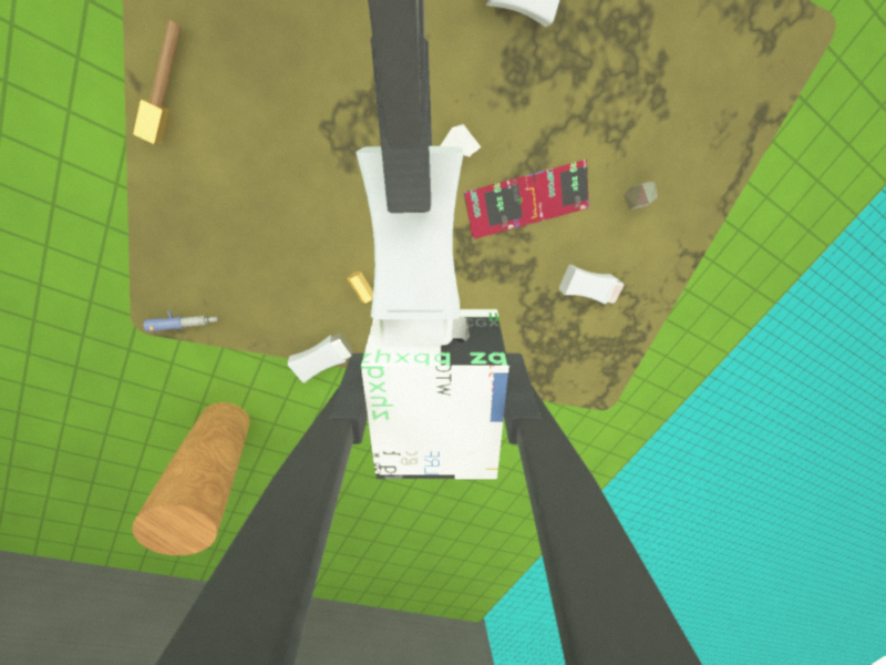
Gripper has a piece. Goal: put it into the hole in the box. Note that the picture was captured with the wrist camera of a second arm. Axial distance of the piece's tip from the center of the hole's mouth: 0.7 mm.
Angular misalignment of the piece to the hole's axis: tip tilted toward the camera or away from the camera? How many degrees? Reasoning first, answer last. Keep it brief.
If it were straight, the piece would be seen about 57° from end-on
It's seen about 61° from end-on
Its rear end leans 61 - 57 = 4° away from the camera, so its tip points toward the camera
Answer: Toward, 4 degrees
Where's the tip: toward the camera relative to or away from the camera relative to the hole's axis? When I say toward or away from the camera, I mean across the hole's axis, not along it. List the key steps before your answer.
Tip at (417, 333), hole at (432, 328)
Gap along the axis ≈ 0.7 mm
Pushed straight in, it lands at (417, 335)
Its miss has a component of 6.3 px toward the camera
Scale that way ≈ 1.66 px/mm
Offset = 6.3 / 1.66 = 3.8 mm
Answer: Toward
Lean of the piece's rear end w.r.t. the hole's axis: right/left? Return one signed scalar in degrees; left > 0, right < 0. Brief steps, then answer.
Tip at (417, 333)
30 mm back along its center line: (414, 242)
If it were straight, that would be at (414, 244)
The difference has a component of 0.3 px right
At about 3.5 px/mm, that's 0.3 / 3.5 = 0.1 mm
Its rear end leans asin(0.1 / 30) = 0° that way
Answer: 0
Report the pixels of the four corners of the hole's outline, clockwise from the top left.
(399, 315), (467, 315), (469, 342), (394, 342)
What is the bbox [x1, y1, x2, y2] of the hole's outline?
[394, 315, 469, 342]
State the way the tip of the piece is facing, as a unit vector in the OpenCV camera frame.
[0.00, 0.88, 0.48]
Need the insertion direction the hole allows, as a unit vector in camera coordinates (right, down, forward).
[0.00, 0.84, 0.55]
